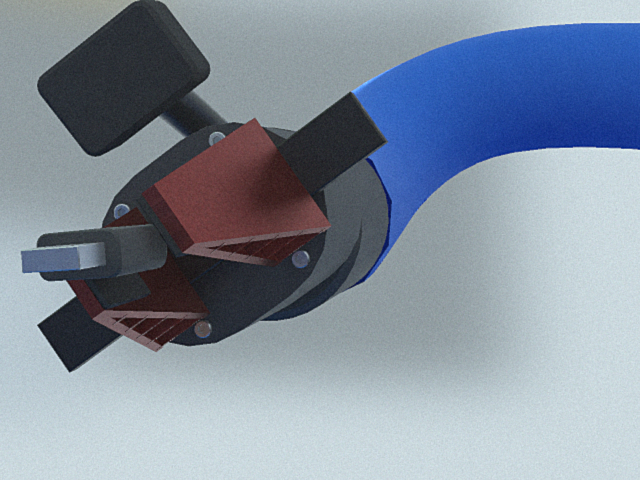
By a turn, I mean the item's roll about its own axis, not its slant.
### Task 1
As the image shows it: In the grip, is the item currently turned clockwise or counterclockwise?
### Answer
Clockwise

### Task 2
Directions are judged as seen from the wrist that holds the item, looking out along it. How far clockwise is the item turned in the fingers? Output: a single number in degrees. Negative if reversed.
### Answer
-31

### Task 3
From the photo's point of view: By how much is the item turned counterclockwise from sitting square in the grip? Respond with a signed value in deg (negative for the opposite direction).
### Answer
-31

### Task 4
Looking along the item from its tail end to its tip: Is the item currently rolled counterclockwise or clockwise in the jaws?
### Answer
Counterclockwise
